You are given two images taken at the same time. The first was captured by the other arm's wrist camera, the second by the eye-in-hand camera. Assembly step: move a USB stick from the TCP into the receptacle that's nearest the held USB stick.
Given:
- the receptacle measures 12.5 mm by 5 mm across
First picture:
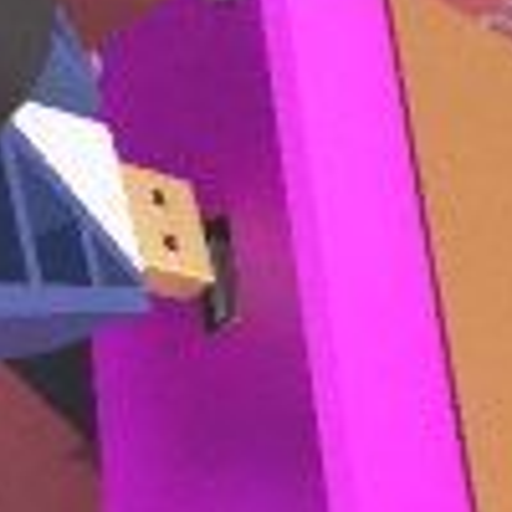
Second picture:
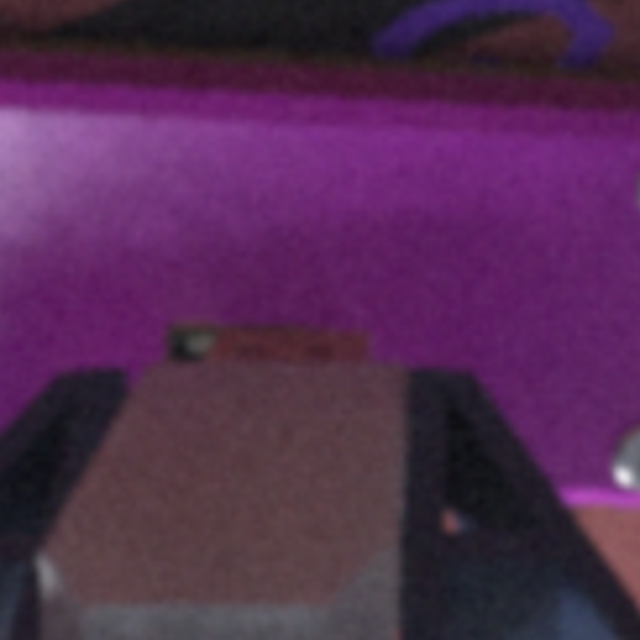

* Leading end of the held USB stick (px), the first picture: (189, 241)
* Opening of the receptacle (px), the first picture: (216, 272)
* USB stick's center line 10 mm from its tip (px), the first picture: (119, 222)
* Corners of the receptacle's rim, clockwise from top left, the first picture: (193, 231), (227, 210), (240, 316), (205, 335)
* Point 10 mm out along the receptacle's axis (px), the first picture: (146, 244)
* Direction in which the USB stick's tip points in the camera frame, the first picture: [0.75, 0.15, 0.64]
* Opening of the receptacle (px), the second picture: (248, 359)
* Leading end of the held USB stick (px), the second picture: (292, 358)
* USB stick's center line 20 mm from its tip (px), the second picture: (266, 444)
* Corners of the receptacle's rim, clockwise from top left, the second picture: (170, 327), (329, 331), (325, 391), (167, 388)
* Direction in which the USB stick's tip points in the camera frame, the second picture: [-0.04, -0.15, 0.99]
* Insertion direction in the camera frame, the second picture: [-0.16, -0.17, 0.97]
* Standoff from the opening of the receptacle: 2.5 mm
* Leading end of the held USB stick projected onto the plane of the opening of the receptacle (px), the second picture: (292, 348)
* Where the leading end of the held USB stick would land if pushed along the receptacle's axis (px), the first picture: (206, 248)

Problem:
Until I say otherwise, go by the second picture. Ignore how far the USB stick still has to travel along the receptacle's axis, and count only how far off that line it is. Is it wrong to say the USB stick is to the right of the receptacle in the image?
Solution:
No

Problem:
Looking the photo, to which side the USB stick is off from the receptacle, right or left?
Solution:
Right

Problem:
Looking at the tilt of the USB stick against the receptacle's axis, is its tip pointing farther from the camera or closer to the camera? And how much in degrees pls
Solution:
1° farther

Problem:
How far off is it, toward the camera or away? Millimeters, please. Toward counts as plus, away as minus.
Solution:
+0.7 mm

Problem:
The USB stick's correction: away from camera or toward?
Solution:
Away from the camera.

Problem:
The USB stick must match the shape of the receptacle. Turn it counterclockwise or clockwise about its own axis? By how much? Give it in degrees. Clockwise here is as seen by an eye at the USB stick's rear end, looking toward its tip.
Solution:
4° clockwise

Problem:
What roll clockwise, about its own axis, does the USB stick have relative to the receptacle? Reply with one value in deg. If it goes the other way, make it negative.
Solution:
-4

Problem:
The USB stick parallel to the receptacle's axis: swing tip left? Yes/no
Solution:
Yes

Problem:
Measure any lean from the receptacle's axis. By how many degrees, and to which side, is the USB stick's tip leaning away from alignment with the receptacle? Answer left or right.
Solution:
7 degrees, right

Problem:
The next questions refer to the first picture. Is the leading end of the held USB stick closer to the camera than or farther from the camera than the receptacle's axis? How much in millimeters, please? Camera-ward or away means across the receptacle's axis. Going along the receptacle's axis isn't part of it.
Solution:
3.0 mm farther

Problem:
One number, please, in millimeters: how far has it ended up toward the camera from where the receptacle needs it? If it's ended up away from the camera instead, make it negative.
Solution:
-3.0 mm
